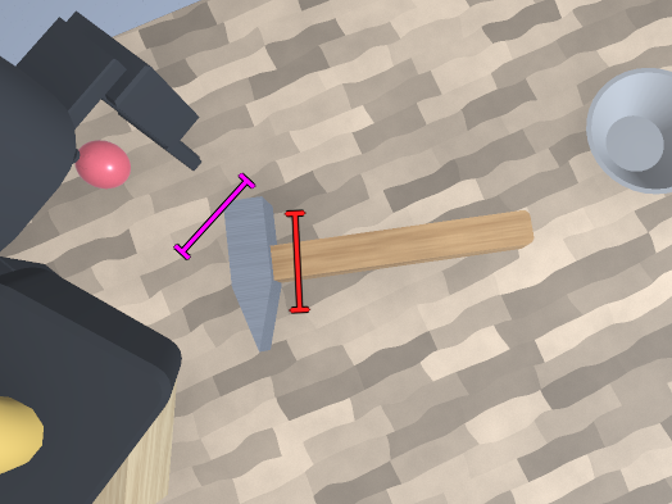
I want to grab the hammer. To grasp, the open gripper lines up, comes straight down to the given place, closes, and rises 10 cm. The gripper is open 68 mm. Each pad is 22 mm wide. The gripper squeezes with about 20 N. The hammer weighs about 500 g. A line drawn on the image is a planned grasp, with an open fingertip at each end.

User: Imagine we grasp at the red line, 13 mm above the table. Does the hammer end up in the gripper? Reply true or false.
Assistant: true
